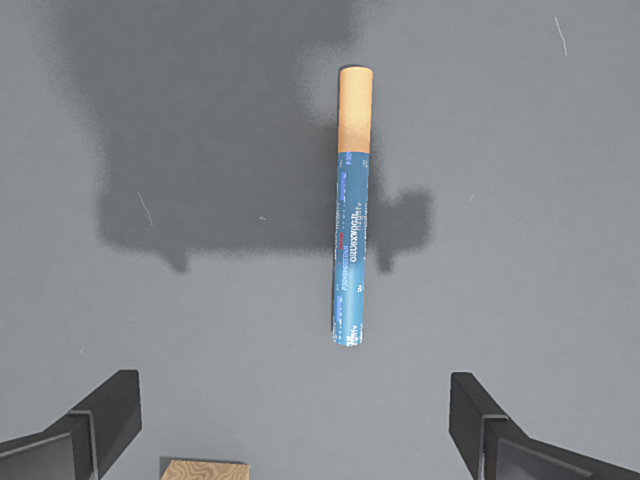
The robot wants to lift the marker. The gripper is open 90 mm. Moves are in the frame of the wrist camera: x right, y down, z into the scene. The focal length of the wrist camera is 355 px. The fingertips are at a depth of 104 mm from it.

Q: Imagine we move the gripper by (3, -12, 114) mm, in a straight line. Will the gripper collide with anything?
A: Yes.

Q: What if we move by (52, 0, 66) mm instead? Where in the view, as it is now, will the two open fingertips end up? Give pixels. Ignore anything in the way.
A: (318, 337) and (507, 338)

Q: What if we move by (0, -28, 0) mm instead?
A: (141, 304) and (449, 305)

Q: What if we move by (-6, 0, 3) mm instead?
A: (127, 395) and (426, 398)

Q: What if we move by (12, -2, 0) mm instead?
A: (183, 392) and (492, 395)

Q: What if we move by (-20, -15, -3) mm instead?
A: (67, 353) and (383, 355)

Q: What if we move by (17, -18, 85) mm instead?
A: (252, 294) and (422, 294)

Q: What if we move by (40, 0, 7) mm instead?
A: (278, 389) and (568, 391)
